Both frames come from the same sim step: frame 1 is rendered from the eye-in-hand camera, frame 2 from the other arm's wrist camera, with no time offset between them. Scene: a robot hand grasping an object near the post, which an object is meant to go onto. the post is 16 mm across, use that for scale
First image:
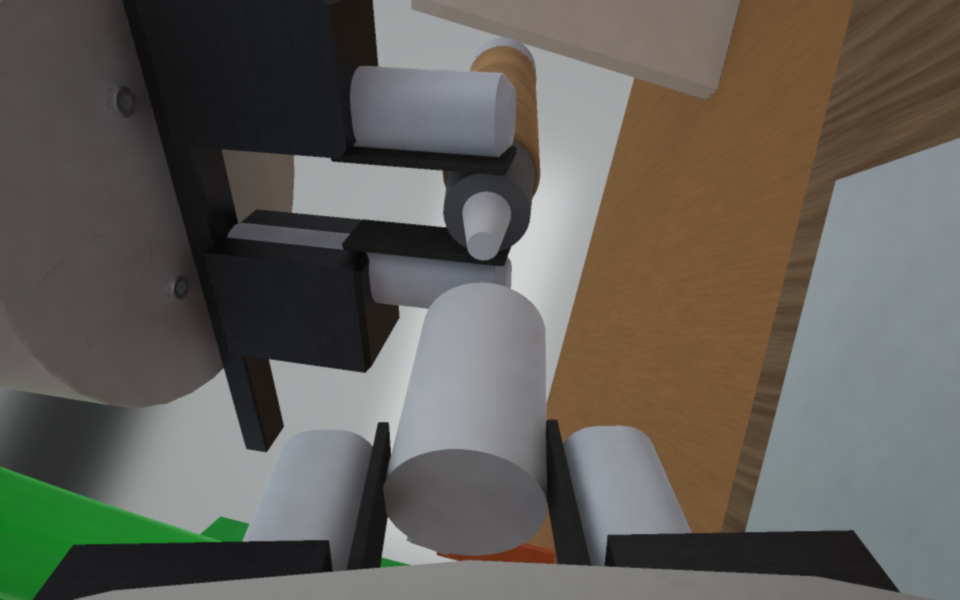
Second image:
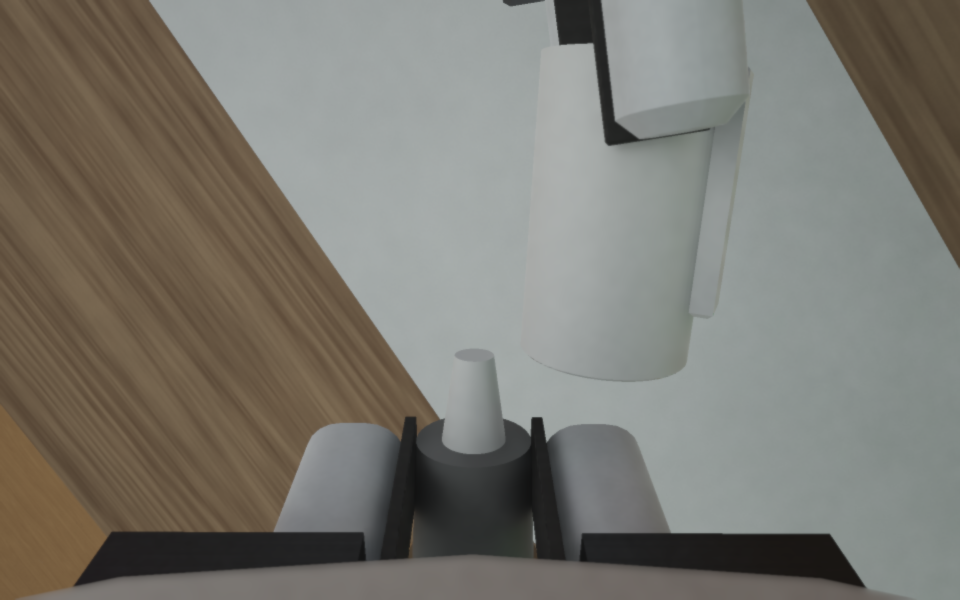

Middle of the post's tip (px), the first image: (483, 246)
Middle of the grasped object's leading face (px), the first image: (484, 332)
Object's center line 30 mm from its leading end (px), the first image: (466, 481)
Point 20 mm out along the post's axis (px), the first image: (474, 322)
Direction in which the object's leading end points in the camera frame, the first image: [0.07, -0.58, 0.81]
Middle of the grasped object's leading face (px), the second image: (601, 350)
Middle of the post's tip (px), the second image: (474, 354)
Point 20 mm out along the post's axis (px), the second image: (475, 187)
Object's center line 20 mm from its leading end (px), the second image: (619, 184)
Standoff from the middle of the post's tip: 0.6 mm
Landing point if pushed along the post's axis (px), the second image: (601, 355)
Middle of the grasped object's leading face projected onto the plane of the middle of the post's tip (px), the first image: (484, 330)
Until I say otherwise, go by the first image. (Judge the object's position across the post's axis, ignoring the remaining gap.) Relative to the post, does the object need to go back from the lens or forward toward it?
Forward toward the lens, 15.4 mm.
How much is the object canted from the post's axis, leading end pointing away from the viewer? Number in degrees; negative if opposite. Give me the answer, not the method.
-2
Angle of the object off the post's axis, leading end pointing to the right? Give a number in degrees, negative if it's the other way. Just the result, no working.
1
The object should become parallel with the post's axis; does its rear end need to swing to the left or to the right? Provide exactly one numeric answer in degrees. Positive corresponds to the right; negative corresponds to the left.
1
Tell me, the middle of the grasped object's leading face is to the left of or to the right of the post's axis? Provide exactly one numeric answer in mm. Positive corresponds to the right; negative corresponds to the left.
1.5
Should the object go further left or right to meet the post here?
left
